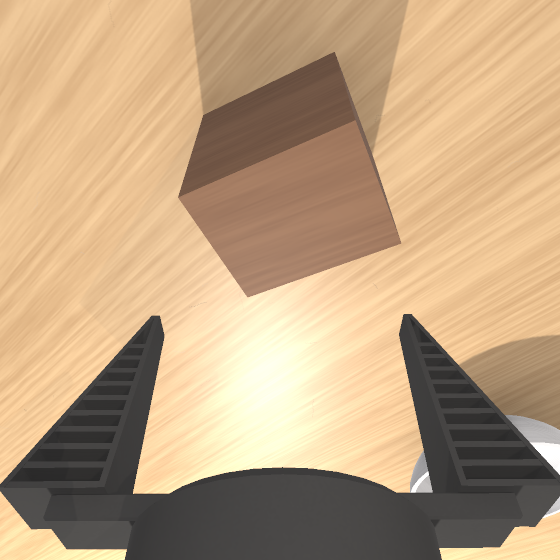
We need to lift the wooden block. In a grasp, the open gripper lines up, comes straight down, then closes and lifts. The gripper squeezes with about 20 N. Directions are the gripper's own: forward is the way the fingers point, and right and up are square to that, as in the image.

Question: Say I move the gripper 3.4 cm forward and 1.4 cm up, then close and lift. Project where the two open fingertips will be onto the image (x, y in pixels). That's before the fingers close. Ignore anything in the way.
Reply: (173, 232) and (389, 231)

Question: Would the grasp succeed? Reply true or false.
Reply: false

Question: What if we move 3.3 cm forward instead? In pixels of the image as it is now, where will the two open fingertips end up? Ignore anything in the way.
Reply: (177, 264) and (384, 263)

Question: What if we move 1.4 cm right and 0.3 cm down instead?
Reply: (204, 331) and (440, 330)

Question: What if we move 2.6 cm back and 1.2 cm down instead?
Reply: (153, 412) and (410, 411)

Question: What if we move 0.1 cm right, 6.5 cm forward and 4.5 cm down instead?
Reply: (202, 293) and (362, 292)

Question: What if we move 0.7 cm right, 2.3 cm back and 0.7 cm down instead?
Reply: (174, 396) and (434, 394)

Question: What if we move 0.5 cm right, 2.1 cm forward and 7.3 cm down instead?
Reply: (206, 401) and (377, 400)

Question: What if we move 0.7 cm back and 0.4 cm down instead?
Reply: (160, 348) and (403, 347)
